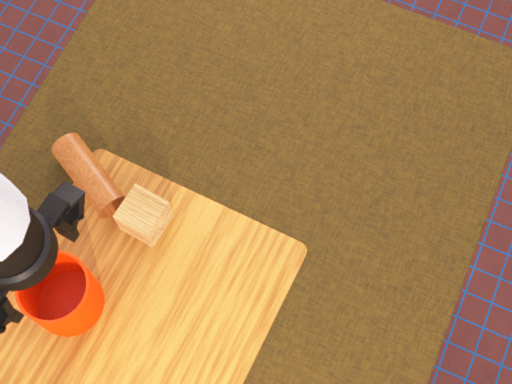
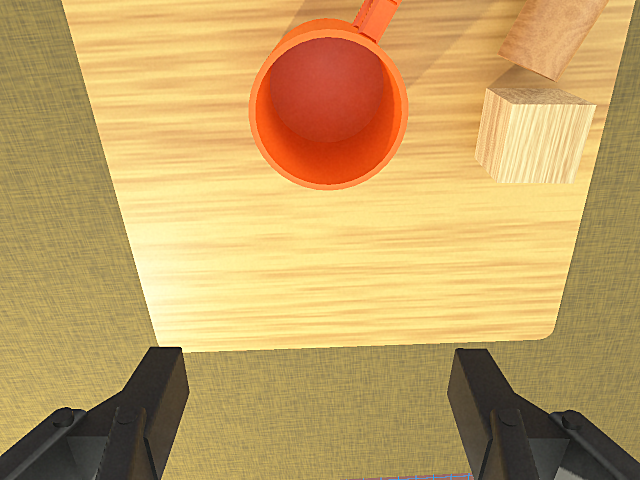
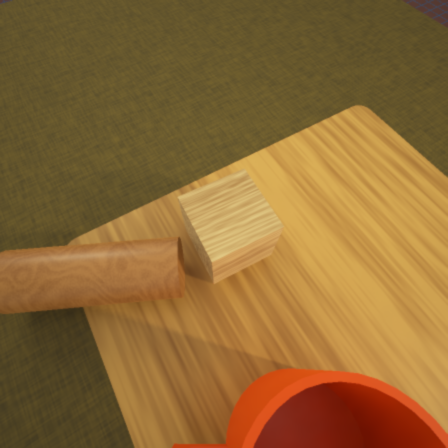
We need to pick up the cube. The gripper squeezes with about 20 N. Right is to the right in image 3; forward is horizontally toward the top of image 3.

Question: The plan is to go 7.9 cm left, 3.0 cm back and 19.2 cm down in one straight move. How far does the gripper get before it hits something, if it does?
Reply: About 15.8 cm
